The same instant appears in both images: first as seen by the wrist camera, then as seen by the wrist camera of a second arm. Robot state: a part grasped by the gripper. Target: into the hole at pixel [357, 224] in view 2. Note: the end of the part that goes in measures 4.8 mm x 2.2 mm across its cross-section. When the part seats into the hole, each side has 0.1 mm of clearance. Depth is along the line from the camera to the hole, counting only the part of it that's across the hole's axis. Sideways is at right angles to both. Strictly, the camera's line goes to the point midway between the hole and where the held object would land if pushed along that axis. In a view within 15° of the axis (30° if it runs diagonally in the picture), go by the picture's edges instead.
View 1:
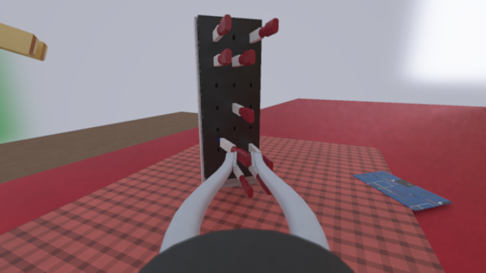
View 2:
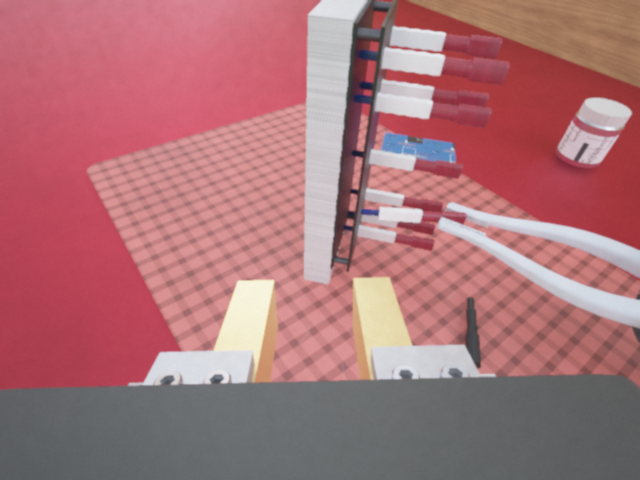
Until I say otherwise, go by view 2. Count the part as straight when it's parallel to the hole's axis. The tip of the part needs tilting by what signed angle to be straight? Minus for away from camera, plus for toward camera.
-8°

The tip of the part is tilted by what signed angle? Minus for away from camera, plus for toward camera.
+8°

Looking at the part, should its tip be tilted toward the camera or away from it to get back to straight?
away

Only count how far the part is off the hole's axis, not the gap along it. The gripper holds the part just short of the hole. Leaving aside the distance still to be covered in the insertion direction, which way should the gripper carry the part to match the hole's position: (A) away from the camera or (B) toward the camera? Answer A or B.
A

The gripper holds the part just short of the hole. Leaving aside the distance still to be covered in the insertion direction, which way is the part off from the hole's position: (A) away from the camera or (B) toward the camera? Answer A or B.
B

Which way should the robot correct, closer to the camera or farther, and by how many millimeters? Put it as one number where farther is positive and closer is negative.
+8.3 mm

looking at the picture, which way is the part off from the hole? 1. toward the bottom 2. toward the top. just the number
2

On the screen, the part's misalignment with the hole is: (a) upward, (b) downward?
(a) upward

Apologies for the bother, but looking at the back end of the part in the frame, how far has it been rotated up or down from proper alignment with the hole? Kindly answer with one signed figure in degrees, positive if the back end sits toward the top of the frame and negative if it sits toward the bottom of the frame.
+7°
